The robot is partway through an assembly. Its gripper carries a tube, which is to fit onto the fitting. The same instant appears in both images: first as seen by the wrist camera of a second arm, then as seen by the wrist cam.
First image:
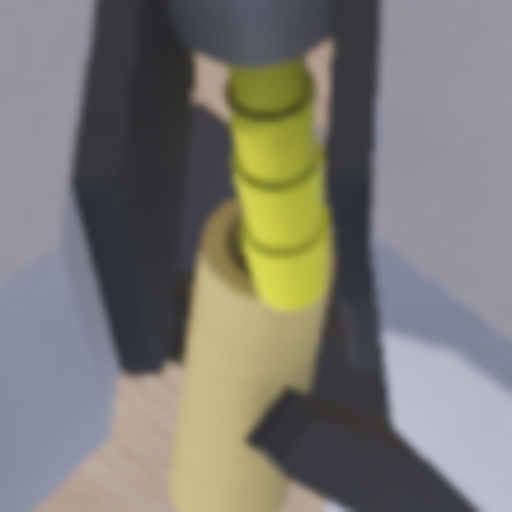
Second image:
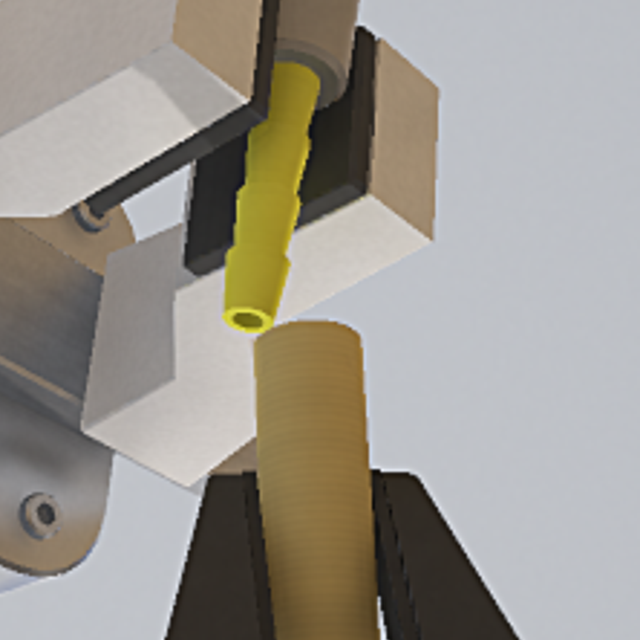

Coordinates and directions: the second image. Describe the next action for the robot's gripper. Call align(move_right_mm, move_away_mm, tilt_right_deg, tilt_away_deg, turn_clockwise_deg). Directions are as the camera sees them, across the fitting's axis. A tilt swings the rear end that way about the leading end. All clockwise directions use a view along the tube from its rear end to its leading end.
align(-4.8, 2.4, -11, -4, 0)
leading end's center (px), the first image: (269, 242)
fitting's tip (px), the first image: (292, 283)
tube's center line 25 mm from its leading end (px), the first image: (233, 456)
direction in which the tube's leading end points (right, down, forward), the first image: [0.20, -0.73, -0.66]
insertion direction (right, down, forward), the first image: [0.01, -0.79, -0.62]
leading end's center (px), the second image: (307, 340)
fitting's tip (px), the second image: (248, 320)
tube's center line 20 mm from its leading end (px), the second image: (320, 597)
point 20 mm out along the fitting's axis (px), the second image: (206, 560)
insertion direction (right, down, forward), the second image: [0.16, -0.91, 0.38]
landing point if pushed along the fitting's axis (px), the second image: (311, 315)
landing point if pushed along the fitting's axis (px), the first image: (266, 220)

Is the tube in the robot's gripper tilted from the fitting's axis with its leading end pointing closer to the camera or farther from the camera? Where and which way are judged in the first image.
closer

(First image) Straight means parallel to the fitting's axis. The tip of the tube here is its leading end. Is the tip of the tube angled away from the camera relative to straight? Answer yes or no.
no
